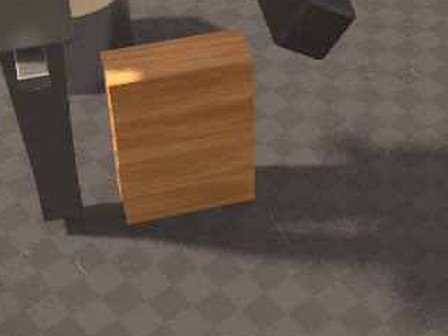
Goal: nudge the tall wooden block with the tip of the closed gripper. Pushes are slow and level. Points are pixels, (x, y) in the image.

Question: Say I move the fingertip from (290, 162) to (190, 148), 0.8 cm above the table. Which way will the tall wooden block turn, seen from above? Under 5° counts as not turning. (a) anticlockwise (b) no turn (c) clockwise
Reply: a
